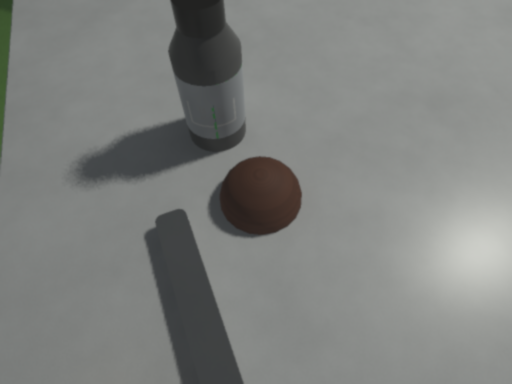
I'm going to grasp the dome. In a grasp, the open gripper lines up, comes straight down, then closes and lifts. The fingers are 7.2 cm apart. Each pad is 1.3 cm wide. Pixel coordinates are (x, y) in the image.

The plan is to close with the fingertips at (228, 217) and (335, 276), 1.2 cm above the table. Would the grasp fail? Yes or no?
Yes
